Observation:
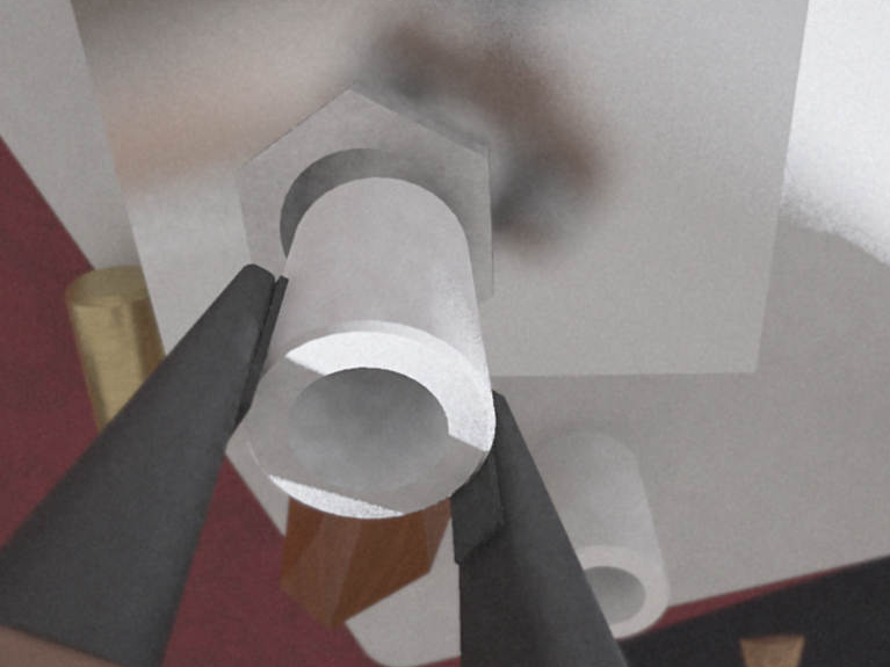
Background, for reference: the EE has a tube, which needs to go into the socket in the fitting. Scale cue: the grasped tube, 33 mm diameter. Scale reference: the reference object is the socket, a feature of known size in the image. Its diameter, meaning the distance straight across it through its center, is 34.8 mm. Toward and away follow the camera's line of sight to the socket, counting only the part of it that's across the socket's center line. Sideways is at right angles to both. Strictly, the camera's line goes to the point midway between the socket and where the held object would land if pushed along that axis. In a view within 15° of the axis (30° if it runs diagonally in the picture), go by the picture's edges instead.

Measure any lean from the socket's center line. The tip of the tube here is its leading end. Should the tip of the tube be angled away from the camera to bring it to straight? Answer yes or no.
yes
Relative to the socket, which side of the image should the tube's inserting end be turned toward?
Right
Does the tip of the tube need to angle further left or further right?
Further right
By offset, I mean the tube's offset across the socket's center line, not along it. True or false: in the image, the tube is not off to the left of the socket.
True
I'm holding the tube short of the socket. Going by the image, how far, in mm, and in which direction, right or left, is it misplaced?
4.4 mm, right
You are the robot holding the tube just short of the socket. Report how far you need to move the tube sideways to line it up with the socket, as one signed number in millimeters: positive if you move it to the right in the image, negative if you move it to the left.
-4.4 mm
